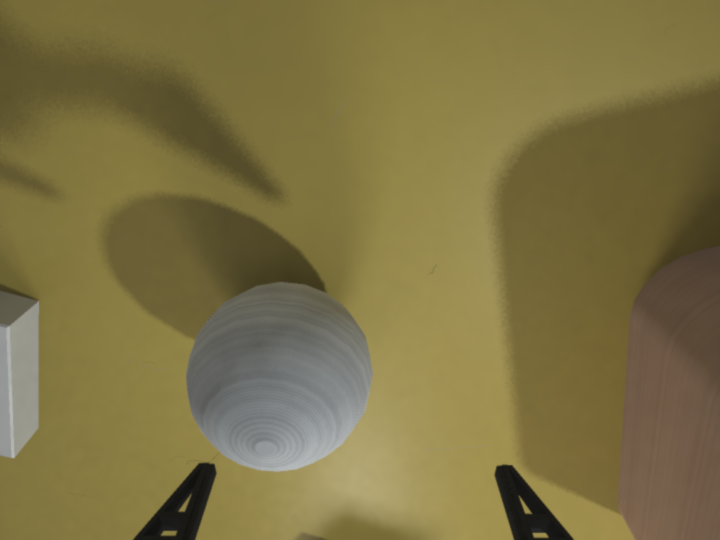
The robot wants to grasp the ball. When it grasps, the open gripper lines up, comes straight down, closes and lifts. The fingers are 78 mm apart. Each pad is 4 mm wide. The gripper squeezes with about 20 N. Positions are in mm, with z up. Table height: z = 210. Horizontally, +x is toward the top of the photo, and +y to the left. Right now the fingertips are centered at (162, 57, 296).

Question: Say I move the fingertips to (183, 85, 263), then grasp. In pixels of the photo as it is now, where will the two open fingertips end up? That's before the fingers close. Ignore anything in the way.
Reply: (149, 336) and (391, 338)

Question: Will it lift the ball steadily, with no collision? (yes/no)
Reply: no

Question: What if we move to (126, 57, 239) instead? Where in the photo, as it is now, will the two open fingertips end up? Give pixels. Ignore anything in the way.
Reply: (267, 406) and (446, 407)
